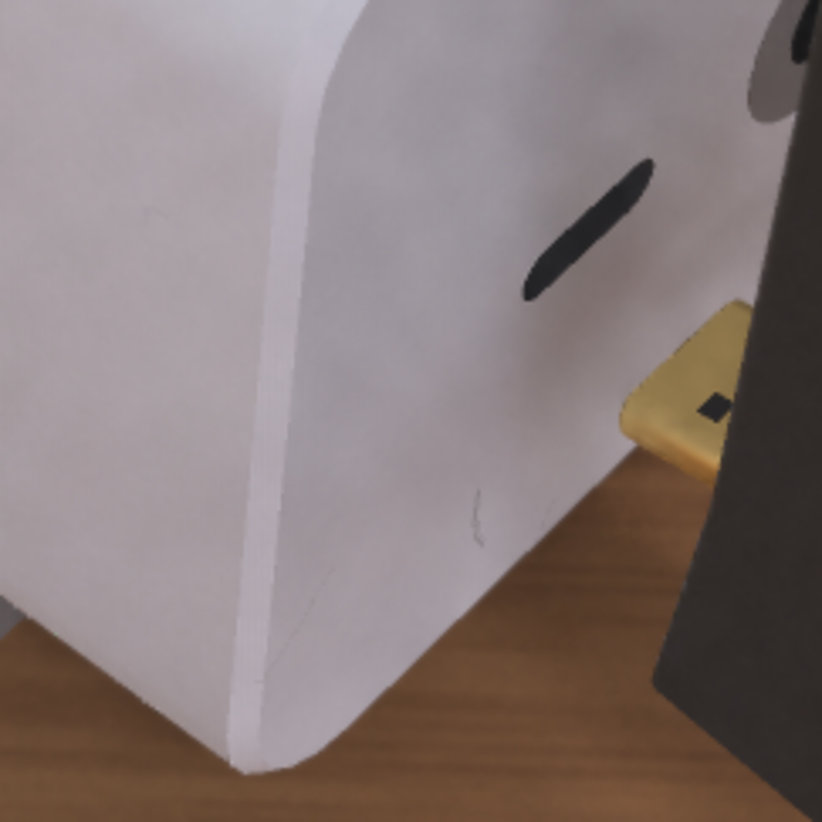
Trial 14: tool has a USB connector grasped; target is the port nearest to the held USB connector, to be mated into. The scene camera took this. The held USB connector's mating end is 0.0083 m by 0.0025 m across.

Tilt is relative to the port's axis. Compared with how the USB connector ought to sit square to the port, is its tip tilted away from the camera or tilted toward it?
Away from the camera

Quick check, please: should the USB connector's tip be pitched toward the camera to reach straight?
Yes

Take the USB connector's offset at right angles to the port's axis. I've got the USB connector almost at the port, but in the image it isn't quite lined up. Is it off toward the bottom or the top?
bottom

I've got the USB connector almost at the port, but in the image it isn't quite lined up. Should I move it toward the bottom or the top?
top

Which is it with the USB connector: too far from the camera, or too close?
Too far from the camera, 2.8 mm.

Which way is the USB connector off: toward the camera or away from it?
Away from the camera, 2.8 mm.

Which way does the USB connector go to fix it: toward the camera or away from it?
Toward the camera, 2.8 mm.

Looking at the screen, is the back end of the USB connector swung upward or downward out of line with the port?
upward
